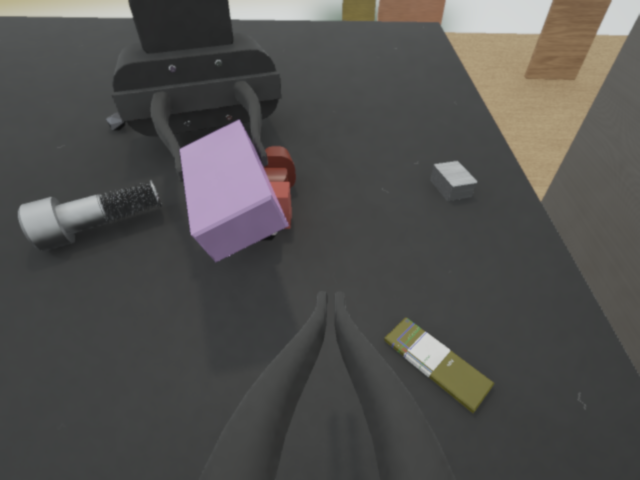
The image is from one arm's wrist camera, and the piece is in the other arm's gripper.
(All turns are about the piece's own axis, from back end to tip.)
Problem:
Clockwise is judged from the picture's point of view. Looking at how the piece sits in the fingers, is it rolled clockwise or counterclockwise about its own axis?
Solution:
counterclockwise
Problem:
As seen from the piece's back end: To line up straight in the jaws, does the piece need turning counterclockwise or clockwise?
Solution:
counterclockwise
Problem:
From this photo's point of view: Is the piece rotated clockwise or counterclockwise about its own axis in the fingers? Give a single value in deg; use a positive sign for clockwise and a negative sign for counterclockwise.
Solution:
-18
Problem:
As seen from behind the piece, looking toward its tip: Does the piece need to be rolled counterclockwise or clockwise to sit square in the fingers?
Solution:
counterclockwise
